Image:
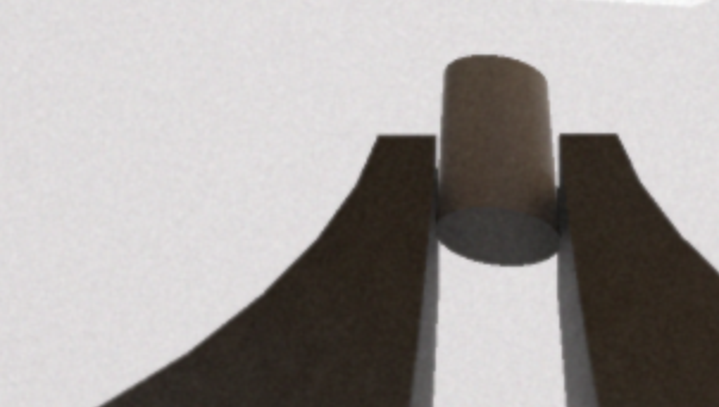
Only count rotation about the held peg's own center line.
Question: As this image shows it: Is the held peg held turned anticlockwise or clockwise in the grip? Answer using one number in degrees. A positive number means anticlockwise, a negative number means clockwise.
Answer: -10
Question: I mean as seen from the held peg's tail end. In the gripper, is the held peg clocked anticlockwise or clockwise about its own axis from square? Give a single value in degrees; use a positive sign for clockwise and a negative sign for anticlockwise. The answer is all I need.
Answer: 10
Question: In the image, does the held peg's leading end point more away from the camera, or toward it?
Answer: away
